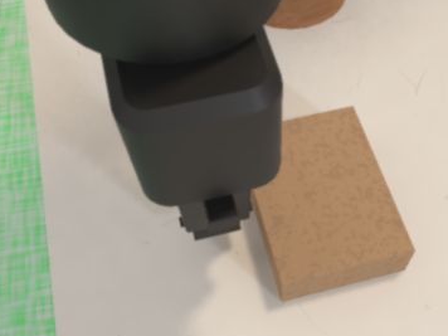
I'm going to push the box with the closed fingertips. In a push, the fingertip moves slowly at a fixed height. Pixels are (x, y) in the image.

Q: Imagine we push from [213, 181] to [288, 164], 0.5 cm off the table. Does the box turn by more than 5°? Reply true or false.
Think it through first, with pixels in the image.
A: In the image, it goes mostly right.
The center of mass is at [318, 199]. Projected to the push's height, it's at [318, 205].
The push's line passes above the center of mass.
Pushing right, above the center of mass, turns it clockwise.
Answer: true
